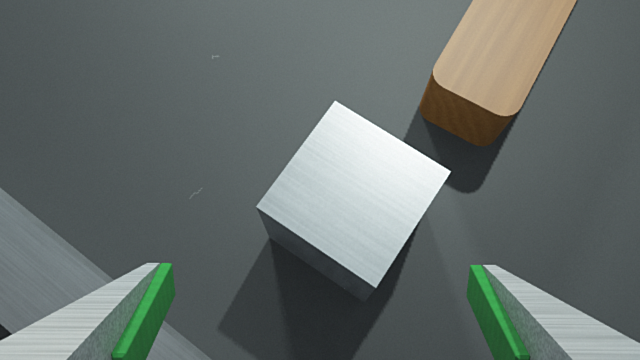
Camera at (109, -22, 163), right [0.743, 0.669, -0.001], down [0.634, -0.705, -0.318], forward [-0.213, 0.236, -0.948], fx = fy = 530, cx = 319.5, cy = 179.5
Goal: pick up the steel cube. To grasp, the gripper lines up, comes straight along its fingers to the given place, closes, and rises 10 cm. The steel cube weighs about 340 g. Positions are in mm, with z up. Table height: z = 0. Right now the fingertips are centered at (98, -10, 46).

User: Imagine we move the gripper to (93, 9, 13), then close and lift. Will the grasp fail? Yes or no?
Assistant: No
